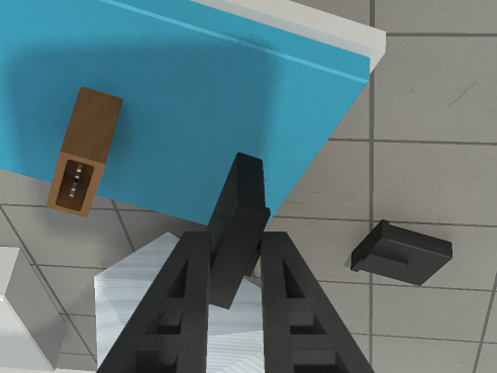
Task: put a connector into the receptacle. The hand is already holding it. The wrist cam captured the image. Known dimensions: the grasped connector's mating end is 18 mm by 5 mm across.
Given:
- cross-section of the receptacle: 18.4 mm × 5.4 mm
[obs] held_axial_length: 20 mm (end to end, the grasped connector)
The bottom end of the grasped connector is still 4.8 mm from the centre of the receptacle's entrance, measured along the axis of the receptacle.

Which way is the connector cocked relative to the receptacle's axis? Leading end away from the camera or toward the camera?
Away
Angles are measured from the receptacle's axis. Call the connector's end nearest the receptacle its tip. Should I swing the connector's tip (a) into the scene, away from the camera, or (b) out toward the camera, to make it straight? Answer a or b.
b
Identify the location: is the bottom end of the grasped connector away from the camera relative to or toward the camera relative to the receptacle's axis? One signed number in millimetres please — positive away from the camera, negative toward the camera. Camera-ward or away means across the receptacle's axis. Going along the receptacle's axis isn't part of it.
-16.5
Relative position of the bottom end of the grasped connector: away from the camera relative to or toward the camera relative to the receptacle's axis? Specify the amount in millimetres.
16.5 mm toward
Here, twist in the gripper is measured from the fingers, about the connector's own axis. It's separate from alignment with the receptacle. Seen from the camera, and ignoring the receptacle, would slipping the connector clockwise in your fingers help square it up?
No
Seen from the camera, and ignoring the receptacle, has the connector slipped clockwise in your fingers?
Yes
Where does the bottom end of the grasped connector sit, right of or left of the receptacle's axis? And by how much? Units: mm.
30.0 mm right
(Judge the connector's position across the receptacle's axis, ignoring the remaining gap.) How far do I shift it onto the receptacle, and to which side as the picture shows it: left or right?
30.0 mm to the left
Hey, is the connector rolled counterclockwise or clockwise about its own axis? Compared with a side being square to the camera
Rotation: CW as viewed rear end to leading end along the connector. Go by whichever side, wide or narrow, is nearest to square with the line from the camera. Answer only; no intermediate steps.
Clockwise
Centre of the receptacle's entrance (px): (74, 186)
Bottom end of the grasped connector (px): (233, 196)
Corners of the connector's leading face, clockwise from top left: (237, 150), (263, 159), (229, 239), (204, 231)
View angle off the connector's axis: 30 degrees
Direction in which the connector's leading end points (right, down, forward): [0.00, -0.42, 0.91]
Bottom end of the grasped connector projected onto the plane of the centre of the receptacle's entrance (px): (236, 174)
